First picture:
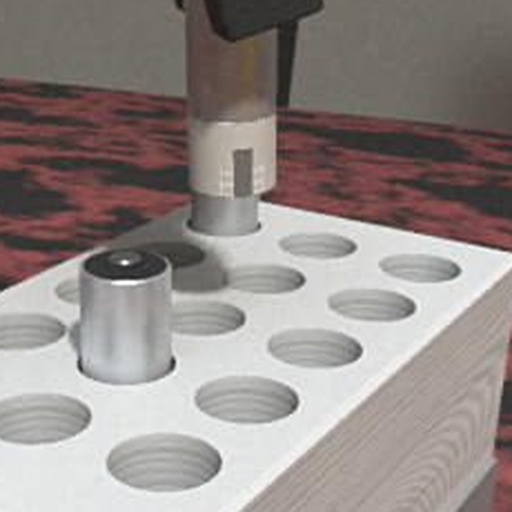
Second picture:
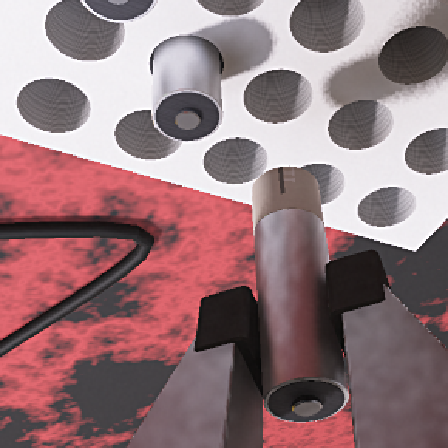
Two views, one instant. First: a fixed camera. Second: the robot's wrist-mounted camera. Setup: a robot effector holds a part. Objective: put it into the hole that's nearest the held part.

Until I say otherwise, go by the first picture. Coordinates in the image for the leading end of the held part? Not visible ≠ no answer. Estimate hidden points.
(232, 184)
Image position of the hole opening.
(200, 317)
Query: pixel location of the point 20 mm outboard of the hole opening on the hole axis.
(202, 207)
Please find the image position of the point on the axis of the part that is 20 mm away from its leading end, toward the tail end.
(231, 62)
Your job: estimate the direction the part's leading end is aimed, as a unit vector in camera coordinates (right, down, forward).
[0.02, 0.88, 0.47]
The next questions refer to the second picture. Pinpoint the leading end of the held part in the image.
(285, 189)
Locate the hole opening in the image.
(278, 97)
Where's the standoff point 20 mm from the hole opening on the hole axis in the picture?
(286, 158)
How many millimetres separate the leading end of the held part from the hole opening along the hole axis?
24 mm
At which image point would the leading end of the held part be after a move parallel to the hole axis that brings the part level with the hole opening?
(275, 113)
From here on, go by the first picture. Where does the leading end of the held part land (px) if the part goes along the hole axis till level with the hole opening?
(228, 320)
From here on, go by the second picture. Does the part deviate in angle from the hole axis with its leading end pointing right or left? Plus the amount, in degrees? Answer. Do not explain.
right, 1.2 deg
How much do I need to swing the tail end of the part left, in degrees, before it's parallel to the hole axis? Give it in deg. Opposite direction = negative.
-1.2
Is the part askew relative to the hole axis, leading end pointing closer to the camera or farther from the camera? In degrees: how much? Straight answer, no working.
farther, 2.2 deg
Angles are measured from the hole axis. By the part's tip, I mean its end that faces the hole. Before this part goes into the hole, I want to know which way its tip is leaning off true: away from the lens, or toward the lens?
Away from the lens
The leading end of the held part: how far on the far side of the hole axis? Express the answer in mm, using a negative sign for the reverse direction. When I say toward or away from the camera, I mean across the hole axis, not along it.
5
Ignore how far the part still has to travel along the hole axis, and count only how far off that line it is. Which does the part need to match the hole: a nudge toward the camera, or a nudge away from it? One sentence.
It needs a nudge toward the camera.
